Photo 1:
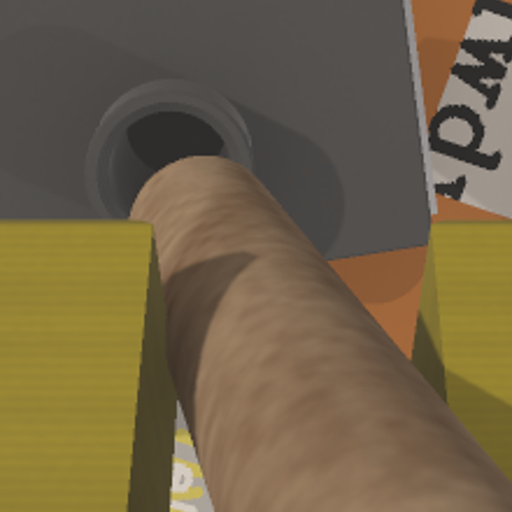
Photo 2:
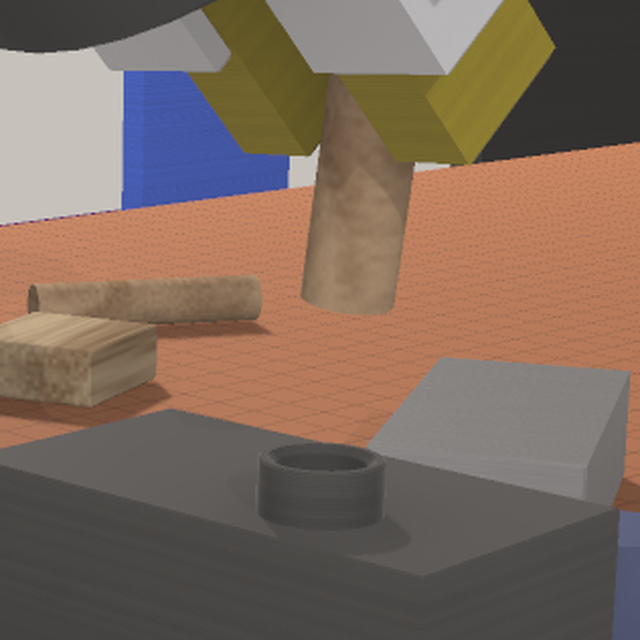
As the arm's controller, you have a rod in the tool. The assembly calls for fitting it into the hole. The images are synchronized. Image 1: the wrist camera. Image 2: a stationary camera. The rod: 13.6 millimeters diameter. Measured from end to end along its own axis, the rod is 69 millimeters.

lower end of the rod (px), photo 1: (202, 227)
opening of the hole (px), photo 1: (169, 174)
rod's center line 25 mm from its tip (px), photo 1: (253, 321)
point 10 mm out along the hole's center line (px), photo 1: (166, 195)
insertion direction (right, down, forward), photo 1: [-0.07, -0.12, 0.99]
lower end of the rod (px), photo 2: (347, 299)
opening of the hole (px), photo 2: (321, 457)
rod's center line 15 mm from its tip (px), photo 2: (361, 200)
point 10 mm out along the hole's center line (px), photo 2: (324, 391)
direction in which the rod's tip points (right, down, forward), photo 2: [-0.08, 0.94, 0.34]
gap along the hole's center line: 24 mm
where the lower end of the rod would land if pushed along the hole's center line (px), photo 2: (341, 462)
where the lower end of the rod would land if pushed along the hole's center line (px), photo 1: (203, 170)
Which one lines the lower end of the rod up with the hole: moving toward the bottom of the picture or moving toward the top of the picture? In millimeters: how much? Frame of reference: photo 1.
0 mm
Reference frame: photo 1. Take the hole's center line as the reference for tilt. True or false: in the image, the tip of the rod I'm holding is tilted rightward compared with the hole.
False
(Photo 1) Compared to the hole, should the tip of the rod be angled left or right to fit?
Right.
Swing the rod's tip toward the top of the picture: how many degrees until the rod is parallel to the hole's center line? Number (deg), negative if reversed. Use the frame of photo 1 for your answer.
-0.8
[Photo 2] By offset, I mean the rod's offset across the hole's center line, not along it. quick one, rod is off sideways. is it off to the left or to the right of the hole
to the right
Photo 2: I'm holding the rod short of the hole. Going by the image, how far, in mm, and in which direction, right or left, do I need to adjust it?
3 mm, left
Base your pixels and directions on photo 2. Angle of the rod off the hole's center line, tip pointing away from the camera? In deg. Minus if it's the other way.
+6.9
